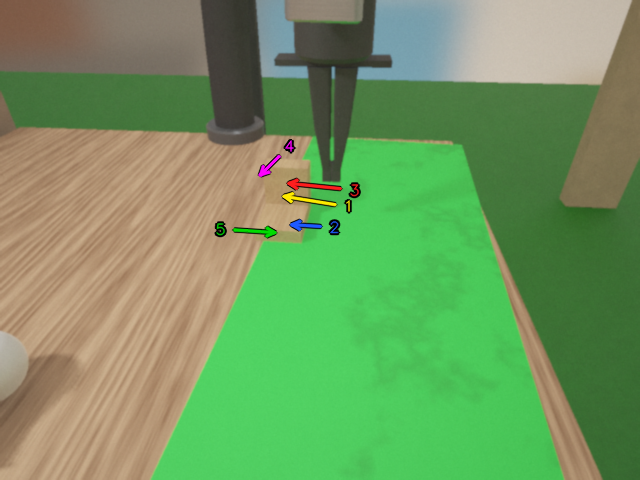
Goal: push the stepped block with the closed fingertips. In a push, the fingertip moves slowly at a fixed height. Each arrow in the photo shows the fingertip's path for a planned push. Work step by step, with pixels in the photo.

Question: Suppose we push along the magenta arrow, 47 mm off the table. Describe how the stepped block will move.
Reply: Center of mass: [286, 200]
Path: [279, 156] to [260, 174]
Looking along the push, its line passes 28 mm right of the center of mass.
Pushing on the right turns it counterclockwise.
Answer: It slides, and turns counterclockwise by about 25° (seen from above).
